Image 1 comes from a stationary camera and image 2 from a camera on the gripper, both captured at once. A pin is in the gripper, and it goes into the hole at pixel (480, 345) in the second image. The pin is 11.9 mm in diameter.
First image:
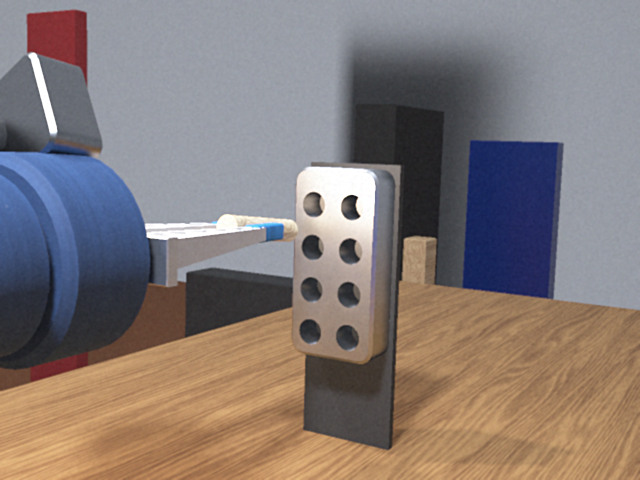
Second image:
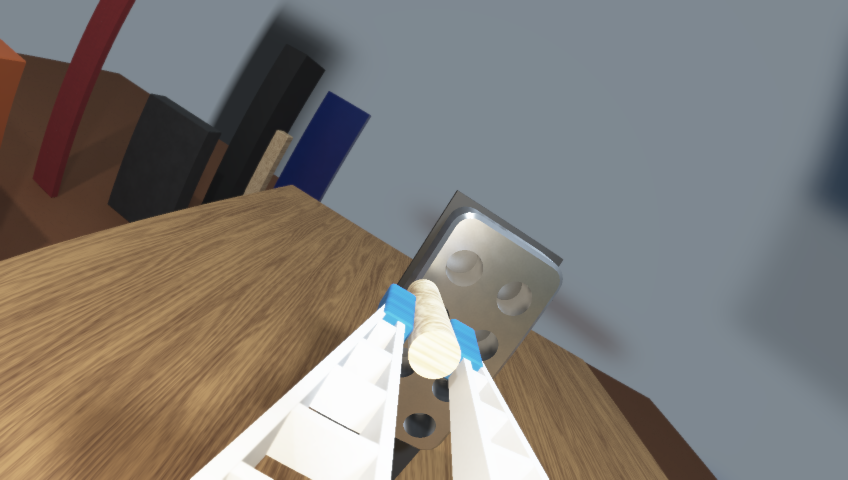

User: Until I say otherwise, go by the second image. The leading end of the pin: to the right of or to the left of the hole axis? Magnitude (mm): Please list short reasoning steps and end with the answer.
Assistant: Tip at [422, 295], hole at [480, 345]
Gap along the axis ≈ 10.3 mm
Pushed straight in, it lands at [423, 286]
Its miss has a component of 48.4 px to the left
Scale that way ≈ 2.55 px/mm
Offset = 48.4 / 2.55 = 19.0 mm
So: left, 19.0 mm

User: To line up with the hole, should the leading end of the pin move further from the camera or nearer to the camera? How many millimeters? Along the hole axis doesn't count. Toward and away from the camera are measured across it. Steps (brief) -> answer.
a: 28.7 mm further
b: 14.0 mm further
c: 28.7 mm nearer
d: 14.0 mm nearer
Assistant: The second image: tip at [422, 295], hole at [480, 345]
The first image: tip at [288, 230], hole at [350, 251]
Let g be the gap along the axis, d the offset away from the second image's camera, and s the offset to the right in the second image
s ≈ -19.0 mm
In the second image it looks -22.8 mm out along the axis: 0.45 g + 0.88 d + 0.11 s = -22.8
In the first image it looks 30.8 mm out along the axis: 0.48 g - 0.38 d - 0.79 s = 30.8
Solving: g = 10.2 mm, d = -28.7 mm
So: a

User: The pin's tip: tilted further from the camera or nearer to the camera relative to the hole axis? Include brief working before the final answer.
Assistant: If it were straight, the pin would be seen about 19° from end-on
It's seen about 14° from end-on
Its back end leans 19 - 14 = 5° nearer to the camera, so its tip points further from the camera
So: further

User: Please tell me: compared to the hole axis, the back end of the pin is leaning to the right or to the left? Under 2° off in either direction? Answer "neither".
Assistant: right

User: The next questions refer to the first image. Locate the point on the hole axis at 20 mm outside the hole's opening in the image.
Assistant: [332, 255]

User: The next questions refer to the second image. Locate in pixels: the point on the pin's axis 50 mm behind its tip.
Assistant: [432, 345]

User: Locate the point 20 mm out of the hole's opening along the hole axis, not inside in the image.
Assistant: [487, 369]

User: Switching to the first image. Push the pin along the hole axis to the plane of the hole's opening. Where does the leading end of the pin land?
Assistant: [298, 229]

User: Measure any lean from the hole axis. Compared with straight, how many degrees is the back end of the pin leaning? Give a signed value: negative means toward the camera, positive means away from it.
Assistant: -2°

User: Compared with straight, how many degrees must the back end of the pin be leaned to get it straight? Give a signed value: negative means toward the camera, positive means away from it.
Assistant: +2°

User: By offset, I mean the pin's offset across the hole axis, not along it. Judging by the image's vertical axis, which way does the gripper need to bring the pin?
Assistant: Down

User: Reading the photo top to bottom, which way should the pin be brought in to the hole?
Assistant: Toward the bottom

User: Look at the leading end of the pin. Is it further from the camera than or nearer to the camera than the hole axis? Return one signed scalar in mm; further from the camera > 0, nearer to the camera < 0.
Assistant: 30.2
